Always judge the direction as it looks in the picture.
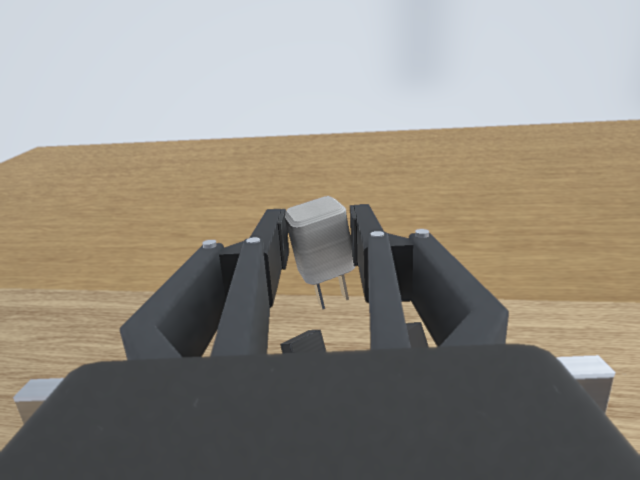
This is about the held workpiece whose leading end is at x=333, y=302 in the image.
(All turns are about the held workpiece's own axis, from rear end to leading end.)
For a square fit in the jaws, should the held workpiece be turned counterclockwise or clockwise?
Clockwise
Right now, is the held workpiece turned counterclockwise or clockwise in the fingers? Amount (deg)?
20° counterclockwise
